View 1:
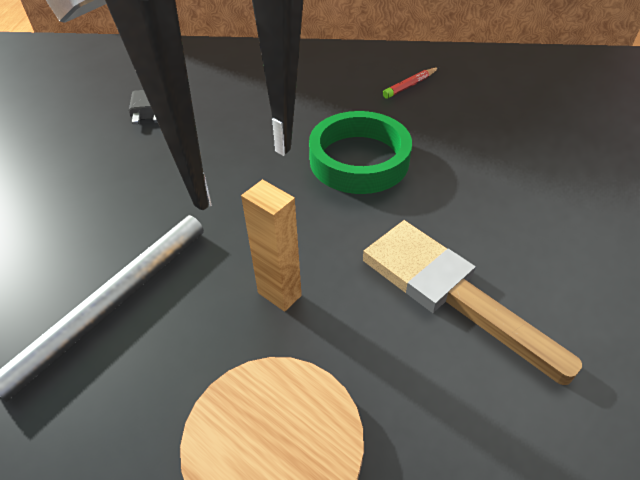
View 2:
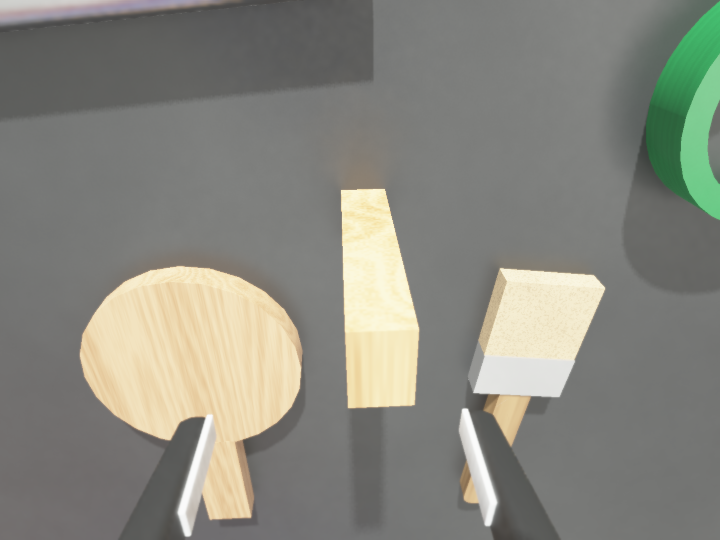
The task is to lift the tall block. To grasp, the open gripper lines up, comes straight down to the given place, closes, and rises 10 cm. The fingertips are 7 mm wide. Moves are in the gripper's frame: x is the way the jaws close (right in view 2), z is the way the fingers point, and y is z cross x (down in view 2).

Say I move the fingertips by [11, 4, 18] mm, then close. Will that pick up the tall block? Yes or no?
No

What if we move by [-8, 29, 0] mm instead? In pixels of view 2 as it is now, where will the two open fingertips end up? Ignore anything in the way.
[198, 504] and [416, 497]

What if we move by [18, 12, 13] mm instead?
[301, 417] and [510, 412]

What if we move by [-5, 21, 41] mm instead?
[234, 372] and [408, 368]

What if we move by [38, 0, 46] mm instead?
[369, 308] and [547, 306]

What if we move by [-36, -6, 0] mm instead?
[43, 408] and [304, 403]

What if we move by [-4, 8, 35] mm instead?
[231, 351] and [419, 347]

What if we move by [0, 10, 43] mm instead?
[248, 339] and [426, 337]

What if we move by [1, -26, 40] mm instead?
[237, 243] and [443, 242]
